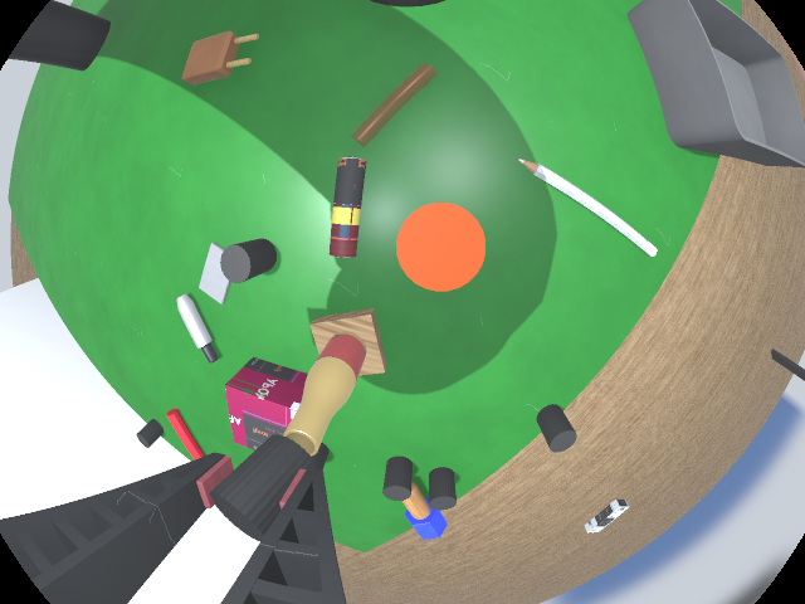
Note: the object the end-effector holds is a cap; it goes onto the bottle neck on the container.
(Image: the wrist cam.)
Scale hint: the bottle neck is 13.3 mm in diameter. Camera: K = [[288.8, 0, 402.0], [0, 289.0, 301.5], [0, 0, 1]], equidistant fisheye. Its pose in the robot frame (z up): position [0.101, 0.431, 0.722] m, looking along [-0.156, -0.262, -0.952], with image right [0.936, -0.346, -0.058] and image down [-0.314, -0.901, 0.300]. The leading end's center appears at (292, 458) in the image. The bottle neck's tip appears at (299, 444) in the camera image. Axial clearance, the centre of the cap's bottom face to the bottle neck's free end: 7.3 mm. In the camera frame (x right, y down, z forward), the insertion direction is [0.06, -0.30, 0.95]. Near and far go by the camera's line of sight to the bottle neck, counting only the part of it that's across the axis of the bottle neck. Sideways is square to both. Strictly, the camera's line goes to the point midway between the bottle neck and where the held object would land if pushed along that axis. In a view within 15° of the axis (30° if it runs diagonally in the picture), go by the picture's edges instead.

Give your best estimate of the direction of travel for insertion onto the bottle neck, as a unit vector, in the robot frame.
[0.00, 0.00, -1.00]
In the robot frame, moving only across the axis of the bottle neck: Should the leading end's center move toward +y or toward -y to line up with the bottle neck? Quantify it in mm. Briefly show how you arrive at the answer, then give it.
Move to the right ≈ 0.3 mm, along [0.66, -0.75, 0.00]
Move away from the viewer ≈ 0.0 mm, along [-0.75, -0.66, 0.00]
y: 0.3 × -0.75 + 0.0 × -0.66 = -0.2 mm
Answer: 0.2 mm -y
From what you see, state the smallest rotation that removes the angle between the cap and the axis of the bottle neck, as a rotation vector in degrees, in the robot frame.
[7, 13, 0]
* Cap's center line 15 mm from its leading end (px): (265, 487)
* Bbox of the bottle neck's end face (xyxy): [282, 430, 317, 457]
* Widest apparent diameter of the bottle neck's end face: 38 px
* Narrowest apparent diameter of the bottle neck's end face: 22 px
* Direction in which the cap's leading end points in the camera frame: [0.31, -0.26, 0.92]
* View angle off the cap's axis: 61°
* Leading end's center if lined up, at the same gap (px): (292, 458)
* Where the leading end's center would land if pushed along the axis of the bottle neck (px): (299, 443)
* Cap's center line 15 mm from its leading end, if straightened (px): (275, 492)
